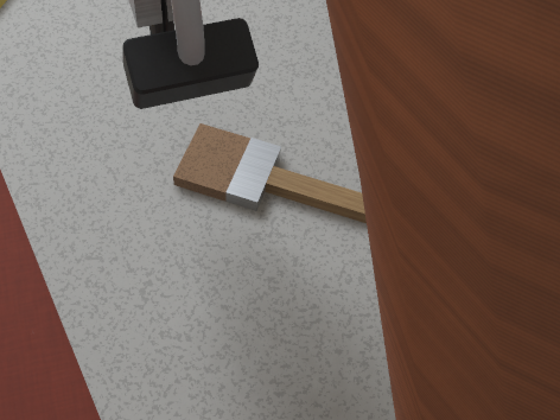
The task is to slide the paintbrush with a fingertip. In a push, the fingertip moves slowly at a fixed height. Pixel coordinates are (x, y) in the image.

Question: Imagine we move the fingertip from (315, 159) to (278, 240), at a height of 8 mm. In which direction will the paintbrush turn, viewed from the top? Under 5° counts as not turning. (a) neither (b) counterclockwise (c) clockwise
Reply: c

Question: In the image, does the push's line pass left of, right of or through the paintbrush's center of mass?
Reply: Right of it

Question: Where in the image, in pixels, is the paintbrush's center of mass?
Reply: (272, 179)

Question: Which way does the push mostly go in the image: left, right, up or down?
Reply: down
